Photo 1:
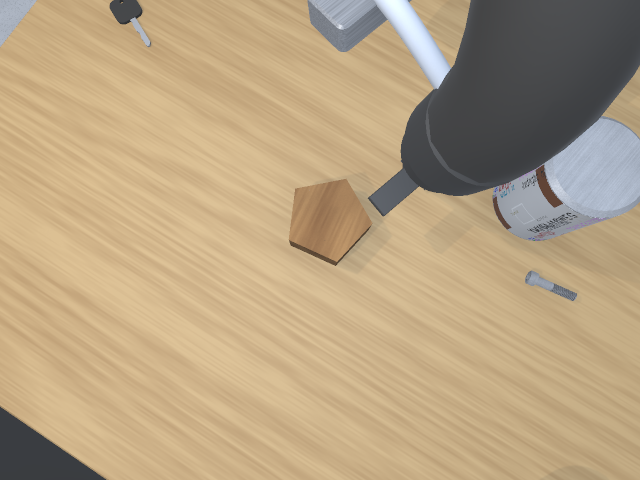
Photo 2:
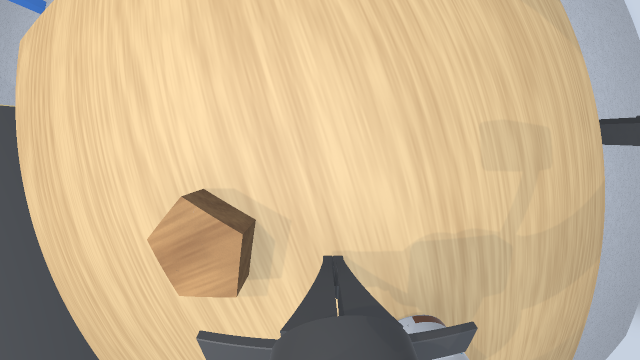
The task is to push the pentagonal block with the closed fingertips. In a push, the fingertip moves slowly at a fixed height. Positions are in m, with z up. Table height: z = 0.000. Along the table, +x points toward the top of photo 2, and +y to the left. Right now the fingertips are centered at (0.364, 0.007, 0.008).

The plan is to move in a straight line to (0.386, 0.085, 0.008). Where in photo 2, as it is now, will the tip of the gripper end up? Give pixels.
(218, 229)

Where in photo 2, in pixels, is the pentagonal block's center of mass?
(204, 246)

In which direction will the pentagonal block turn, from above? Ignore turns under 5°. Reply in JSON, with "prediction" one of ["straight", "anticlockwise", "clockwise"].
{"prediction": "anticlockwise"}

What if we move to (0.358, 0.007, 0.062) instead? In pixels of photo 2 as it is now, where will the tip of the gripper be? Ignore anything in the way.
(338, 317)

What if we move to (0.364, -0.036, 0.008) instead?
(394, 258)

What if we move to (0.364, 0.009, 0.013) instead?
(330, 264)

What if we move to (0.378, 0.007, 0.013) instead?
(333, 244)
